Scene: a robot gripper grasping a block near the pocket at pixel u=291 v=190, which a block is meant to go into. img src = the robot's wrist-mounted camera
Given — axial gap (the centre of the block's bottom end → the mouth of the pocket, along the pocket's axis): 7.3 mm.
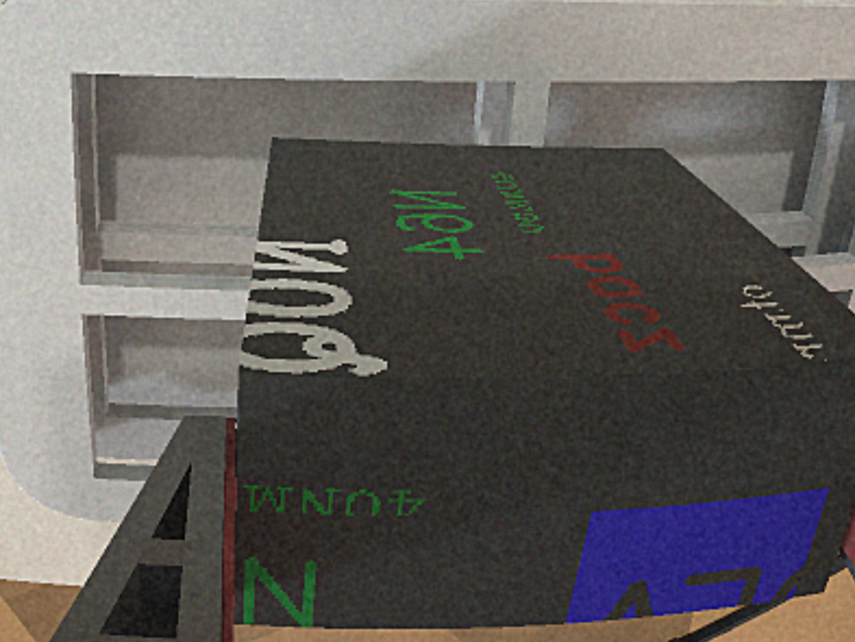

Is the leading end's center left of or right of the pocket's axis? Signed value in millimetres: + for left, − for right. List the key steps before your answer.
Leading end at (465, 234), pocket at (291, 190)
Gap along the axis ≈ 7.3 mm
Pushed straight in, it lands at (454, 210)
Its miss has a component of 152.9 px right
Scale that way ≈ 7.44 px/mm
Offset = 152.9 / 7.44 = 20.6 mm
=> -20.6
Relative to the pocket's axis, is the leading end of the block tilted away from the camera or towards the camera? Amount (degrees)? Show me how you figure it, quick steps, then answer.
If it were straight, the block would be seen about 30° from end-on
It's seen about 23° from end-on
Its tail end leans 30 - 23 = 7° towards the camera, so its leading end points away from the camera
=> 7° away
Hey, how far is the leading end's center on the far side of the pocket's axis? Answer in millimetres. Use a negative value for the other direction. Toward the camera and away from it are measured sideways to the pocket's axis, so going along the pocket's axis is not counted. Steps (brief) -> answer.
Leading end at (465, 234), pocket at (291, 190)
Gap along the axis ≈ 7.3 mm
Pushed straight in, it lands at (454, 210)
Its miss has a component of 62.6 px away from the camera
Scale that way ≈ 6.61 px/mm
Offset = 62.6 / 6.61 = 9.5 mm
=> 9.5
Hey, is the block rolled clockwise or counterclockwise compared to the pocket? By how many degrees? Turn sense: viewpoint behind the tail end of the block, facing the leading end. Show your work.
Across its leading end, its midline runs from (268, 227) to (650, 234)
Matched to the pocket, that would run from (268, 229) to (650, 233)
So it's rolled about 1° clockwise
=> 1° clockwise
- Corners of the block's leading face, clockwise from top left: (271, 137), (662, 147), (637, 316), (264, 312)
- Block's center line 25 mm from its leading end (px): (498, 317)
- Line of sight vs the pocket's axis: 25°
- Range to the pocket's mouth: 13.5 cm
